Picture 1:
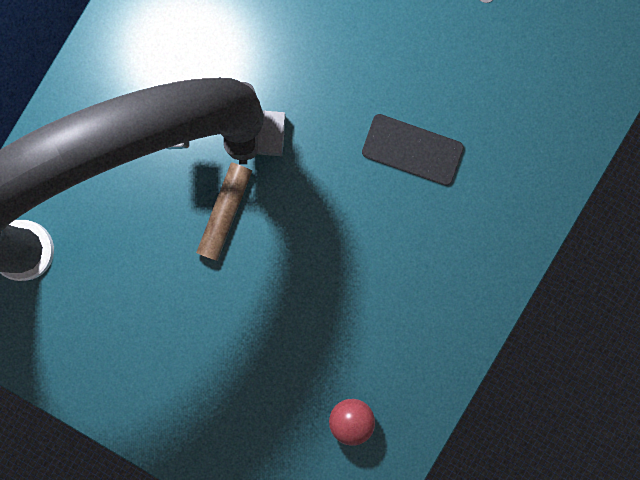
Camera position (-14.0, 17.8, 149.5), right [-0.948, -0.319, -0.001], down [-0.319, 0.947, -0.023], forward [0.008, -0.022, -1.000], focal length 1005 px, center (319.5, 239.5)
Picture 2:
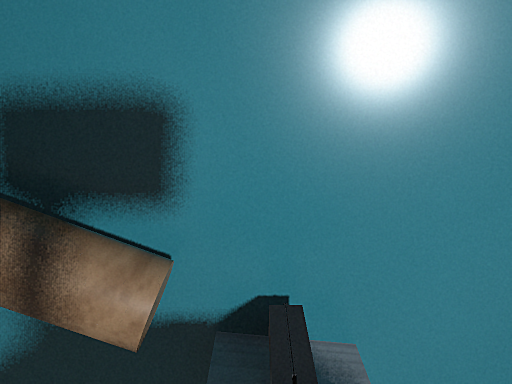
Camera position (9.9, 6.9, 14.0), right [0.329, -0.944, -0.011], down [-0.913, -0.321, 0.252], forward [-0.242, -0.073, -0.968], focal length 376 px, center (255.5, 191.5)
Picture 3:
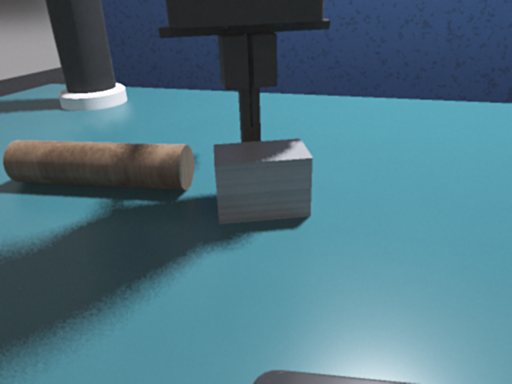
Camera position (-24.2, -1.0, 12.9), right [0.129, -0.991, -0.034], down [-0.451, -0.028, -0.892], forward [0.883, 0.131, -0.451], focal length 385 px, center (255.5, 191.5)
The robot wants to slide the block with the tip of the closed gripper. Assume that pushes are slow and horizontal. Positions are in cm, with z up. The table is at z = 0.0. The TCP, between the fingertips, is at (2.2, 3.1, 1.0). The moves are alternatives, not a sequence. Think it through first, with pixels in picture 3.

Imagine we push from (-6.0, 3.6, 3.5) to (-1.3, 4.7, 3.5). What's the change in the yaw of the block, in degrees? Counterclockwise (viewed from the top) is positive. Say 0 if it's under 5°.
Center of mass: (261, 179)
Path: (221, 193) to (219, 160)
Looking along the push, its line passes 2.7 cm left of the center of mass.
Pushing on the left turns it clockwise.
Answer: -36

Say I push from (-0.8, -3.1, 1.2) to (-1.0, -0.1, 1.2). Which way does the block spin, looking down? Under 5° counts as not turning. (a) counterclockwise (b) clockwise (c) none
Center of mass: (261, 179)
Path: (338, 191) to (293, 191)
The line of the push goes through the center of mass.
That leaves almost no lever to turn it.
Answer: c
